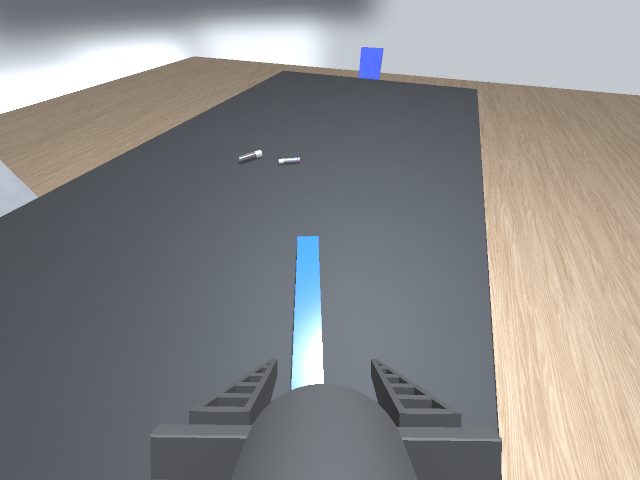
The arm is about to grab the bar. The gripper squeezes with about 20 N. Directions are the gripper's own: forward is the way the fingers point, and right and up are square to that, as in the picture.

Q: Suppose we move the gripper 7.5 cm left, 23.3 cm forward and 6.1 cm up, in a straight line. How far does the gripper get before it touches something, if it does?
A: About 17.3 cm

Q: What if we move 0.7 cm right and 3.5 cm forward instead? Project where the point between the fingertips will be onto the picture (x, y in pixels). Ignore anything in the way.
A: (333, 341)

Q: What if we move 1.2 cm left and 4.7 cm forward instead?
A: (308, 335)
